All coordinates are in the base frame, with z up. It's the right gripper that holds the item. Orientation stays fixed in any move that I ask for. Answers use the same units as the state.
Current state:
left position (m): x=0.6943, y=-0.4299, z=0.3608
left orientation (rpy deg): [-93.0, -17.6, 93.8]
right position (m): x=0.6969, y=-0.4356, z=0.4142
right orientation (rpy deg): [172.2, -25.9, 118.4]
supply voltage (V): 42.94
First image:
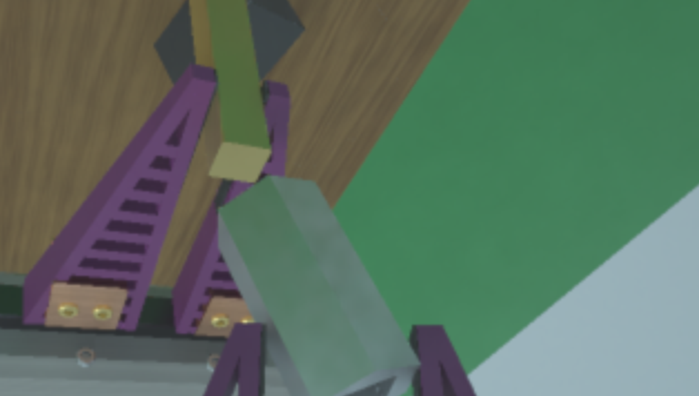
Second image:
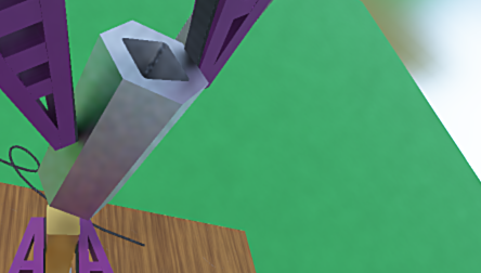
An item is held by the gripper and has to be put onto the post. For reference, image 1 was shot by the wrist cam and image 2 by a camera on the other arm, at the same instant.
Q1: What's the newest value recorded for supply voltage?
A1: 42.94 V
